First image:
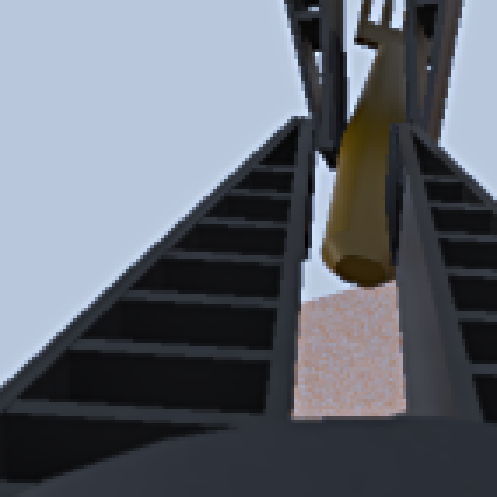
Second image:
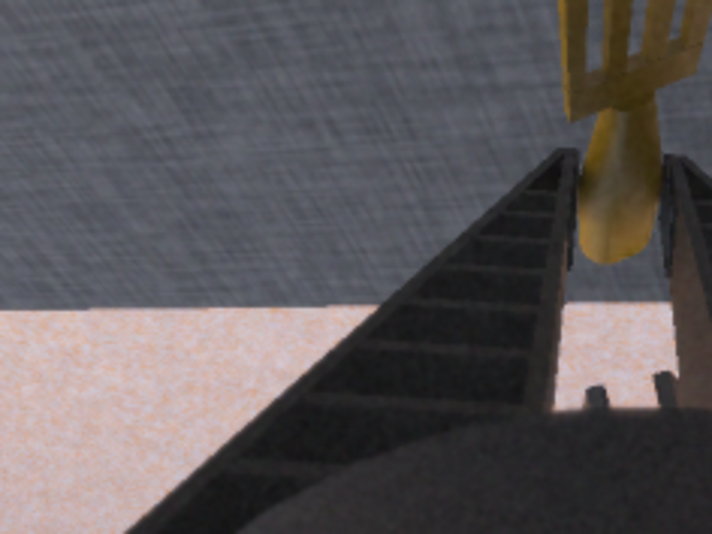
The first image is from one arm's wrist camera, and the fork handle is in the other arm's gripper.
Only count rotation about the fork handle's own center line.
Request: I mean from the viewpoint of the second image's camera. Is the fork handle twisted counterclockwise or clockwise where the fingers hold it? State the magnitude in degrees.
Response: Counterclockwise, 26°

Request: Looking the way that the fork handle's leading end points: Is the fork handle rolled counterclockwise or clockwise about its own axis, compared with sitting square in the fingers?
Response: Counterclockwise

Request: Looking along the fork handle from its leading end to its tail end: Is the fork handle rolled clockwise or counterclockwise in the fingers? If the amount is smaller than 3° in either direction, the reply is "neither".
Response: Clockwise

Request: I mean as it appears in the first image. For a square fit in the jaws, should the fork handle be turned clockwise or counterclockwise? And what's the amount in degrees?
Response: Counterclockwise, 26°
